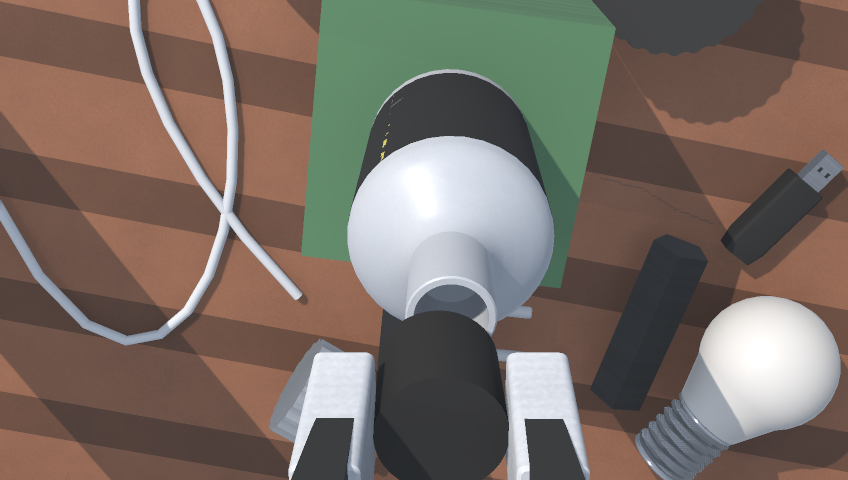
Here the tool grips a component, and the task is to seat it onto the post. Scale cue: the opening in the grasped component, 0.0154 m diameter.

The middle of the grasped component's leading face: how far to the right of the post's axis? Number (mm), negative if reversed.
-2.1

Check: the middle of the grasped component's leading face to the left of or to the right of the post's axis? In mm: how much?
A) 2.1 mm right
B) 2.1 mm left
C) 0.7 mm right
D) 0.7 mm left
B

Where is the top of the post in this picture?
(451, 318)

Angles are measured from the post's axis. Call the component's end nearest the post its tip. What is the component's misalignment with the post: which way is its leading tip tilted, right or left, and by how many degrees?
Left, 2 degrees

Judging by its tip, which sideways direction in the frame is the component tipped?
Left

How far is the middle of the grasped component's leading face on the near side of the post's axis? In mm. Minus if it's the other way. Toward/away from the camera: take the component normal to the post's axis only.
-6.6

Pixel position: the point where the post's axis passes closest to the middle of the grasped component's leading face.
(451, 327)

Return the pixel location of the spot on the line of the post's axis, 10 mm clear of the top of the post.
(451, 350)

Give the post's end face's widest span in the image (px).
92 px

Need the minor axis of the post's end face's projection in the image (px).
81 px

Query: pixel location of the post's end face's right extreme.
(497, 318)

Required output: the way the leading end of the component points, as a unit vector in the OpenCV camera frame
[-0.01, -0.40, 0.92]

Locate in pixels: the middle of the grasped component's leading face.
(437, 362)

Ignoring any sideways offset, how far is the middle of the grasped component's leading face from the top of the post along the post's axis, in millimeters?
2.9 mm

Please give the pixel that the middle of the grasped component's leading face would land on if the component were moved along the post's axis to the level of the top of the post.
(438, 353)
